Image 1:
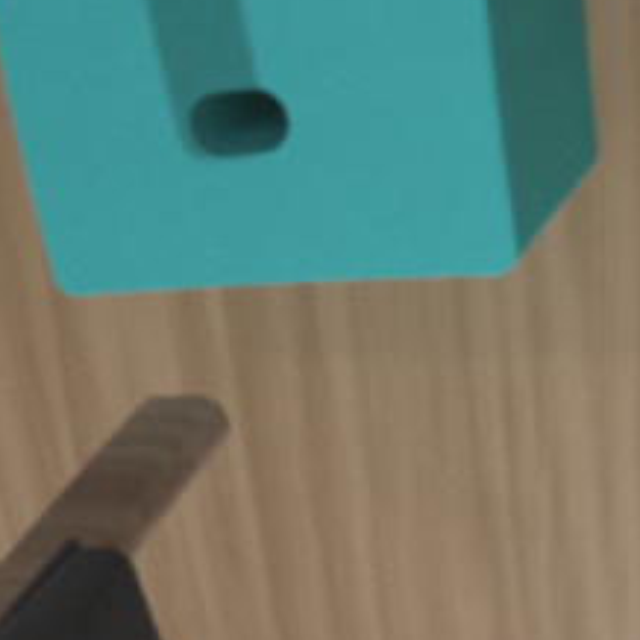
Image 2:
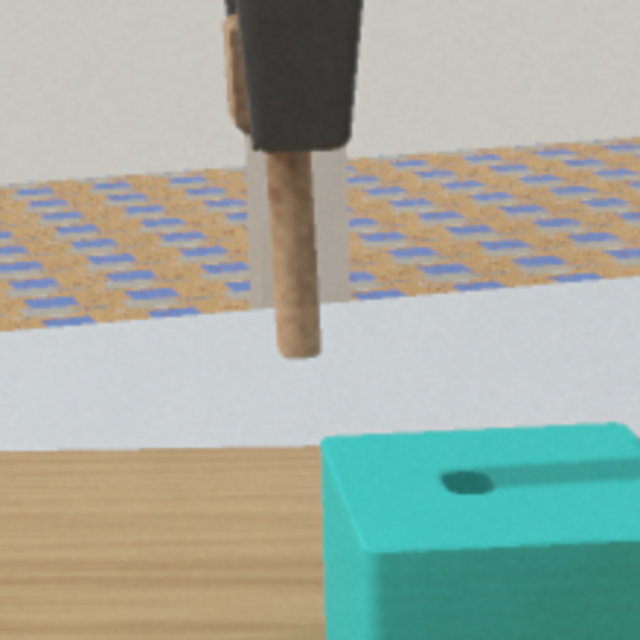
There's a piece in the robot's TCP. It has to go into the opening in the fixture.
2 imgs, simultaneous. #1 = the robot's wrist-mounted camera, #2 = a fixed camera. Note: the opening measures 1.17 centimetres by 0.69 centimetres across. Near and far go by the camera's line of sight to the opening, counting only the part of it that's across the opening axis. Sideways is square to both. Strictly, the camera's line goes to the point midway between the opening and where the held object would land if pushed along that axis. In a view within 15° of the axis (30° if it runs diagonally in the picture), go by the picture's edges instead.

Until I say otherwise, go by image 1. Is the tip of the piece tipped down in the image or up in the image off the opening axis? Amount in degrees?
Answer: up, 1°

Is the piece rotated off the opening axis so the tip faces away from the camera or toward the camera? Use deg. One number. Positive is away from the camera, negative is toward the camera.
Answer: -1

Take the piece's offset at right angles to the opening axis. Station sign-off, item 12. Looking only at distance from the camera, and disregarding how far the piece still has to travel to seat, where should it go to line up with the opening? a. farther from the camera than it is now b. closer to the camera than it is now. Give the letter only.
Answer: b

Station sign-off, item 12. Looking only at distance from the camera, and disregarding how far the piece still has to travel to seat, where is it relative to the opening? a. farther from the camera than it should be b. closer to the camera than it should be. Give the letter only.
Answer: a

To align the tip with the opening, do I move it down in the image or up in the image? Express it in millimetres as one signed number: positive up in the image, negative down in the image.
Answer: 19.3

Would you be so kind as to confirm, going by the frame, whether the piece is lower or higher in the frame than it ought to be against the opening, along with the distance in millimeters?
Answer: Lower, 19.3 mm
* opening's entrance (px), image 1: x=238, y=123
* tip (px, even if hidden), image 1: x=185, y=419
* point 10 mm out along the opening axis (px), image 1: x=190, y=156
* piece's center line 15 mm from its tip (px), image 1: x=110, y=507
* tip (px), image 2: x=299, y=351
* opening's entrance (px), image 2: x=467, y=483
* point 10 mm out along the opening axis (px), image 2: x=467, y=414
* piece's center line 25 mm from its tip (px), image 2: x=289, y=174
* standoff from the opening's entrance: 20.0 mm
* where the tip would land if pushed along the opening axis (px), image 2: x=303, y=488
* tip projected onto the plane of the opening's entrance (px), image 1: x=272, y=328

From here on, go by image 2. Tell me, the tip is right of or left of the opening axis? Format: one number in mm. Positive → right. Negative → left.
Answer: -23.2

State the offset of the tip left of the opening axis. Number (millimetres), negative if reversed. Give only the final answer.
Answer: 23.2
